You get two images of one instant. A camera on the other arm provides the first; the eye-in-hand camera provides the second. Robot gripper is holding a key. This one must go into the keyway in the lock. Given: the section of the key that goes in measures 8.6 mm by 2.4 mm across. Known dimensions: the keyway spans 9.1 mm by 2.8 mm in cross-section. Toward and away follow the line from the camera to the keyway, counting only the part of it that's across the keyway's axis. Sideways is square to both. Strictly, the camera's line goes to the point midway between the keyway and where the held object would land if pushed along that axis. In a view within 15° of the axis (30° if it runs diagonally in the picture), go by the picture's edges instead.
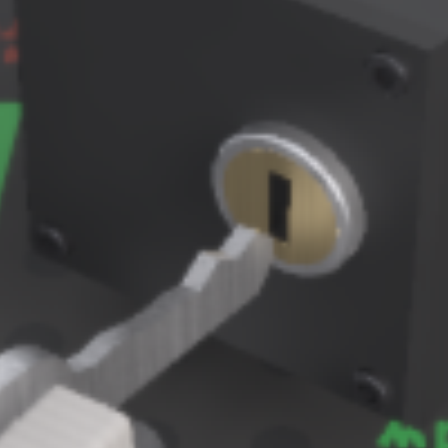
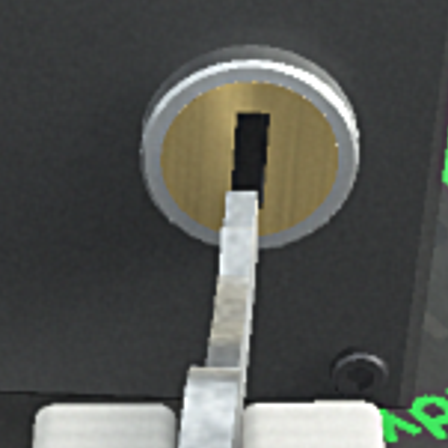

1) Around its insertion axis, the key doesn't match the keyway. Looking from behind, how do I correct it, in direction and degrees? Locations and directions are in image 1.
Clockwise by 3.4°
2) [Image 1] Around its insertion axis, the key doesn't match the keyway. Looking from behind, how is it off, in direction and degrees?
Counter-clockwise by 3.4°
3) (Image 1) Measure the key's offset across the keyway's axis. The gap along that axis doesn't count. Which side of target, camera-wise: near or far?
Far.
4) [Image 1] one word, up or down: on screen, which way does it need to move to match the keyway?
up
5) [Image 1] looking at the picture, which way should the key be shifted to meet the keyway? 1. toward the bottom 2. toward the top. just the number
2
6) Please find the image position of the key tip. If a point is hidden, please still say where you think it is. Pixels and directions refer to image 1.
(265, 243)
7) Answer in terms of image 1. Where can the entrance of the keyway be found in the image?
(279, 207)
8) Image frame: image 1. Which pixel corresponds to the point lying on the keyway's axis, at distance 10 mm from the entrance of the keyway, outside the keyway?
(226, 258)
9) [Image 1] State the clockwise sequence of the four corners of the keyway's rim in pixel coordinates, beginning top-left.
(269, 170), (291, 179), (289, 244), (268, 235)
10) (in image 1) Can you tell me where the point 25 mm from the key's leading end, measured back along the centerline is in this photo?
(111, 365)
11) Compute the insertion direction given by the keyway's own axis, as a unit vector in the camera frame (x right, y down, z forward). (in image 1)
[0.54, -0.51, 0.67]
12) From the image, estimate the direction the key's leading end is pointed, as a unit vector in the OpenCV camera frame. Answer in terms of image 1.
[0.60, -0.45, 0.66]
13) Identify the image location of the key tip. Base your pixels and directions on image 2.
(243, 213)
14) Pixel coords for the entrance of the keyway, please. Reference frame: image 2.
(249, 160)
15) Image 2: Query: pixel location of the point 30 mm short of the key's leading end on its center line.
(220, 426)
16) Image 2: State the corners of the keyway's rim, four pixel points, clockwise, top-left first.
(236, 111), (270, 112), (262, 208), (229, 207)
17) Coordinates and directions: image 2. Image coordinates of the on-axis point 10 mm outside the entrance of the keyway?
(252, 227)
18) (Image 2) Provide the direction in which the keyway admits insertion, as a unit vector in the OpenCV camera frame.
[-0.02, -0.61, 0.79]
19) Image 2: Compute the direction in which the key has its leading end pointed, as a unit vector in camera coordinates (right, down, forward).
[0.05, -0.58, 0.81]
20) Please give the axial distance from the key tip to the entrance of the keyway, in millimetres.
2.1 mm
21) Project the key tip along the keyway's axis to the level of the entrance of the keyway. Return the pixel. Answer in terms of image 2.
(242, 200)
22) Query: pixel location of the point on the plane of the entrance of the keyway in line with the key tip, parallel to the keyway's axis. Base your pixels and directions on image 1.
(276, 233)
